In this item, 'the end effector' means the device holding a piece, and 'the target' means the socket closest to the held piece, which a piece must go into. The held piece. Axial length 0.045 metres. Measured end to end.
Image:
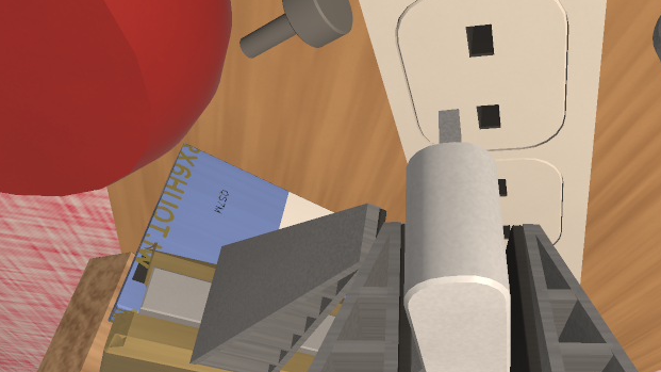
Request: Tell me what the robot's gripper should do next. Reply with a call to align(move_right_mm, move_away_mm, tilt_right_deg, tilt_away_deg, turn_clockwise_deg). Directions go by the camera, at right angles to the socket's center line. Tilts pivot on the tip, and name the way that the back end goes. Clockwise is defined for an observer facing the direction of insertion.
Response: align(5.7, -1.6, -5, 3, -3)

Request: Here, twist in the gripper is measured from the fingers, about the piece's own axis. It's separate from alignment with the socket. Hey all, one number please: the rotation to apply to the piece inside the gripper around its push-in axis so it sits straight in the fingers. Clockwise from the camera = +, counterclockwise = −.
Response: 9°

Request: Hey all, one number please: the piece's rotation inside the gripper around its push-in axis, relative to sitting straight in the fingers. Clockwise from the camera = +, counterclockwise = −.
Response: -9°

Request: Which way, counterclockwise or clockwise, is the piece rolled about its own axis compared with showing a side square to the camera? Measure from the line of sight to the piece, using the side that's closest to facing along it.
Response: Counterclockwise
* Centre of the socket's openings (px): (484, 81)
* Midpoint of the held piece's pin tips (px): (454, 160)
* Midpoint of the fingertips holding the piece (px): (458, 248)
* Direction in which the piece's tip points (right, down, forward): [0.00, -0.82, 0.57]
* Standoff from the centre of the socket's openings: 23.2 mm
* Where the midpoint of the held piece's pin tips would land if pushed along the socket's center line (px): (460, 86)
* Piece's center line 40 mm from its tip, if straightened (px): (440, 329)
